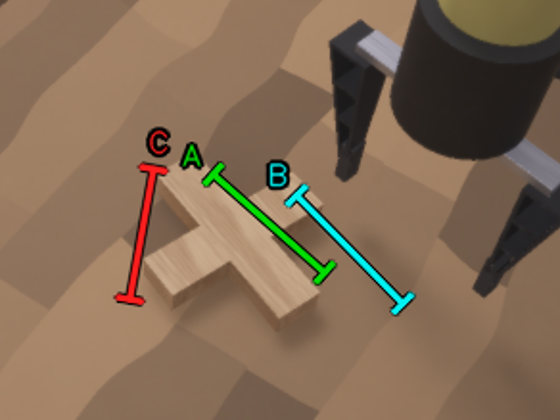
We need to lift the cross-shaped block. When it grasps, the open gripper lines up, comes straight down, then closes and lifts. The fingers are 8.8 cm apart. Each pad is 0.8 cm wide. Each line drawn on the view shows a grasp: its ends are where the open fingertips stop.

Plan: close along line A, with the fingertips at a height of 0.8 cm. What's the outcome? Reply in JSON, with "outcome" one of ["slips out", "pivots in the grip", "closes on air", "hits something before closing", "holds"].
{"outcome": "hits something before closing"}
